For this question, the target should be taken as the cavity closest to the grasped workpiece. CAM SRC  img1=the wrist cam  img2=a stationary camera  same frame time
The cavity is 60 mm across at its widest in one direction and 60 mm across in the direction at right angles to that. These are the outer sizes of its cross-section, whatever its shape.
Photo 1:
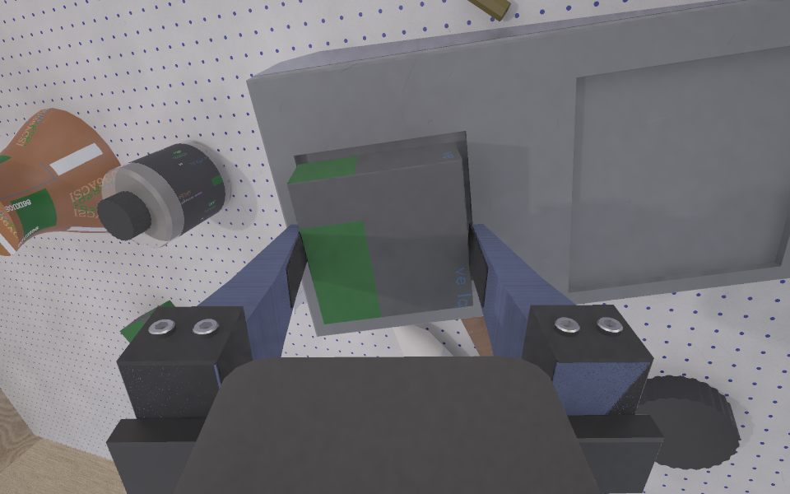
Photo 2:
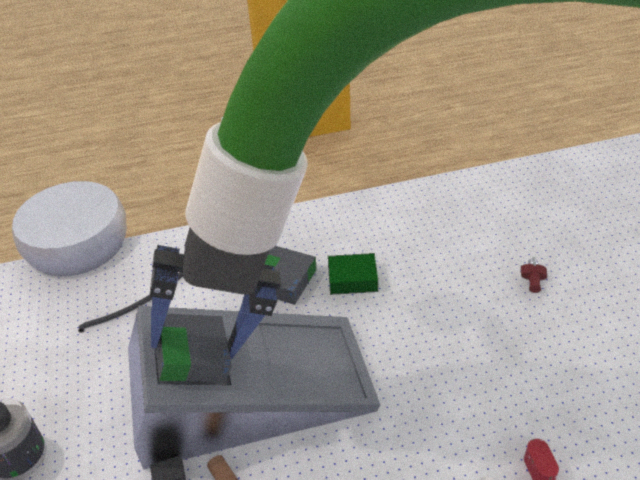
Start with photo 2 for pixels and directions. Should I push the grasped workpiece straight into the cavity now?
Yes. It's lined up and straight, so slide it straight in.
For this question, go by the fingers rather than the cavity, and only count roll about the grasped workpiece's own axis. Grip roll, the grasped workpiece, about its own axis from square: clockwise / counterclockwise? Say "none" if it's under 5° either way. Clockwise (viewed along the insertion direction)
Counterclockwise
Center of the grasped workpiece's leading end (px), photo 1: (386, 224)
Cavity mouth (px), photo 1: (391, 222)
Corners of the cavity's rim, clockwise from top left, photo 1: (293, 155), (466, 130), (476, 279), (329, 298)
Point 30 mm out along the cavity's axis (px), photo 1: (392, 261)
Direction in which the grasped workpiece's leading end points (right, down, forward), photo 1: [-0.02, -0.46, 0.89]
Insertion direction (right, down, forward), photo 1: [-0.02, -0.46, 0.89]
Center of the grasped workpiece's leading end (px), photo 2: (189, 355)
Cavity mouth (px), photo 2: (191, 356)
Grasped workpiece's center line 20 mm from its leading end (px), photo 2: (194, 339)
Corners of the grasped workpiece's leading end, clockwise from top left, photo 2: (153, 329), (216, 332), (225, 381), (158, 381)
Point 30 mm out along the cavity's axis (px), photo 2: (199, 331)
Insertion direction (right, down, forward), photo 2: [-0.32, 0.76, 0.57]
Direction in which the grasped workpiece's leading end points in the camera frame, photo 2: [-0.32, 0.75, 0.57]
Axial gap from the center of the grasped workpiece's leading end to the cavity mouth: 1 mm
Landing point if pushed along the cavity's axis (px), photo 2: (189, 356)
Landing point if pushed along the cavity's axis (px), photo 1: (386, 222)
